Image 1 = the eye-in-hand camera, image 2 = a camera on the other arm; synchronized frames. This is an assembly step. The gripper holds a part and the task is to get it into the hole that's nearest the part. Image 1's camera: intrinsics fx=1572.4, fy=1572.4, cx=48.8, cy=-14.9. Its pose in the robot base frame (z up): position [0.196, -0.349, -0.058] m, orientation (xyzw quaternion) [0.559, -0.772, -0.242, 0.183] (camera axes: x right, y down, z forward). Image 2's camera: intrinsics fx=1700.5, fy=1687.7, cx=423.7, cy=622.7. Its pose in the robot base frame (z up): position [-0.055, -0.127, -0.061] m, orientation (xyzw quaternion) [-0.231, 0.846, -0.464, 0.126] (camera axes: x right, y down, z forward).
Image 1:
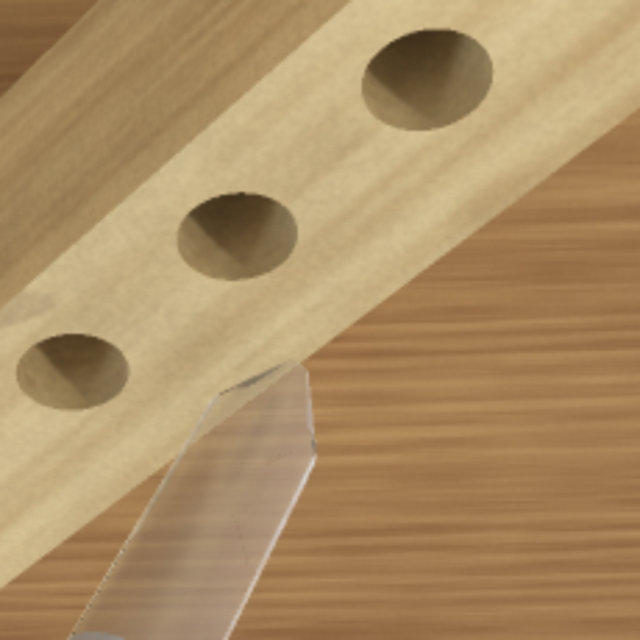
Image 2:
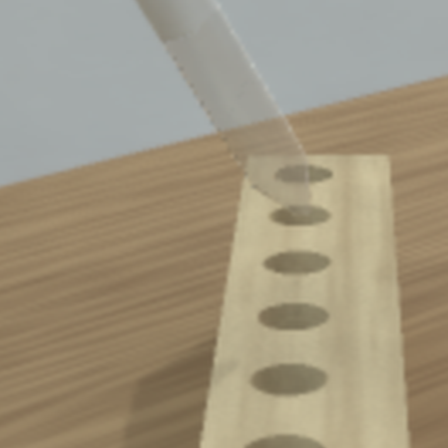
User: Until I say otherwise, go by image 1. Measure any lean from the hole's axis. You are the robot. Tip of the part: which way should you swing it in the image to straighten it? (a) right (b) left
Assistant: b
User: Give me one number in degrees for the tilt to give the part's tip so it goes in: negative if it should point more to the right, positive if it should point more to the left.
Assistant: +26°
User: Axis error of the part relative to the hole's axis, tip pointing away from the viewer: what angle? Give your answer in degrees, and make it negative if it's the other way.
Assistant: +13
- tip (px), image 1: (294,371)
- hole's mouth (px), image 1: (237,237)
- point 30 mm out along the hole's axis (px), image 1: (279,509)
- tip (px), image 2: (304,212)
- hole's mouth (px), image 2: (293,316)
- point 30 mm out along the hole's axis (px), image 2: (285,128)
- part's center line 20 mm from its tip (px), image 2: (240,106)
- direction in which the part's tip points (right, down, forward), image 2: [0.42, 0.62, 0.66]
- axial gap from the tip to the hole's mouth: 16.2 mm
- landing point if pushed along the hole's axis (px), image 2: (308,311)
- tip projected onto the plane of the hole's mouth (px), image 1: (270,236)
